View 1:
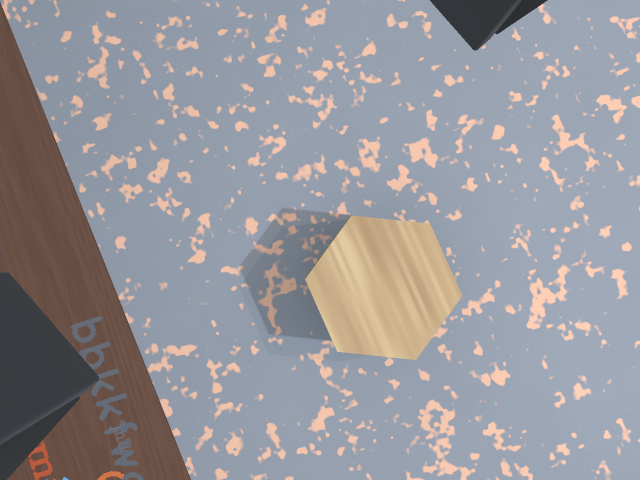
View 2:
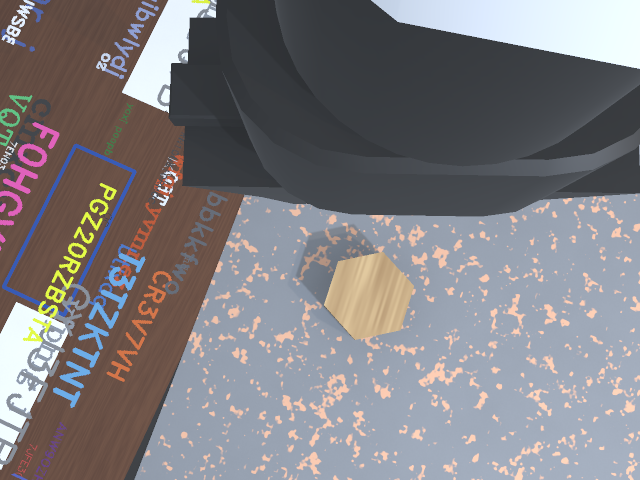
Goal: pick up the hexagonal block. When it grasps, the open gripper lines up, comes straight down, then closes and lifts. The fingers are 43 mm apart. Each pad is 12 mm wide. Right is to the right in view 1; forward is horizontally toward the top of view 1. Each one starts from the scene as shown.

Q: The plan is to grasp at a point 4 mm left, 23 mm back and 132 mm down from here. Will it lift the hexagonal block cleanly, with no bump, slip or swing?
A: No.

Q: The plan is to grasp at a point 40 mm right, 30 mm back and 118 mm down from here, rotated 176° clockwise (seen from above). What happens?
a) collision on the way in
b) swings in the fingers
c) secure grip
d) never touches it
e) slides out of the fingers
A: d
